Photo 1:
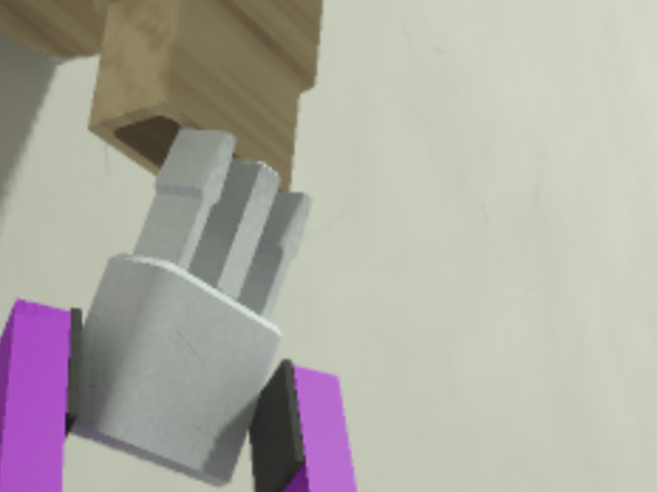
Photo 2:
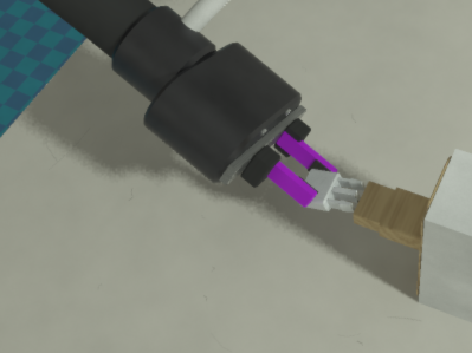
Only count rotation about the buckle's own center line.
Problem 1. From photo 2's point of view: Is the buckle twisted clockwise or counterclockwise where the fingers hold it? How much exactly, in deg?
Counterclockwise, 30°
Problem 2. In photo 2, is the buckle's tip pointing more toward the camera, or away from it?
Toward
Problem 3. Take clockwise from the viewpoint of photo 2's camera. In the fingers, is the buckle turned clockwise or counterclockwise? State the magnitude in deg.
Counterclockwise, 30°
